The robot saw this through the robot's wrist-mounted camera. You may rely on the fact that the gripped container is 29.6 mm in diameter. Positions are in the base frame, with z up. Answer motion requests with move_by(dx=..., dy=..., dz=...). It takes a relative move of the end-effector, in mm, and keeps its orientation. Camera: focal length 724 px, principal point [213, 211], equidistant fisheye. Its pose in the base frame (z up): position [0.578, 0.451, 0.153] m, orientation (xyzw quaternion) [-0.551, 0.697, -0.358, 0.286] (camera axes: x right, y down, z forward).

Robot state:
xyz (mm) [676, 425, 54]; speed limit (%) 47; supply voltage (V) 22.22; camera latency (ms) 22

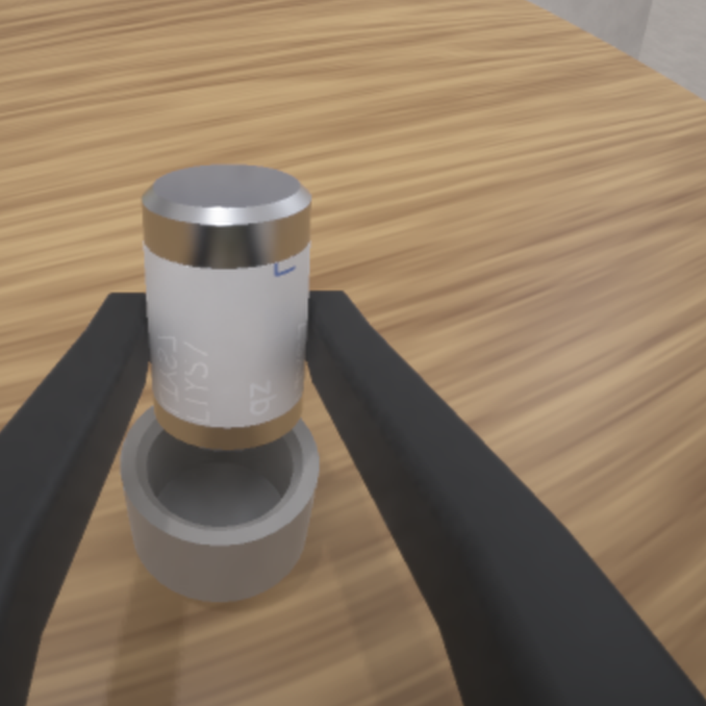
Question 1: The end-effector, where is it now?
[676, 425, 54]
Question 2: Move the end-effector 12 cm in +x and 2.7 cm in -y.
move_by(dx=120, dy=-27, dz=0)
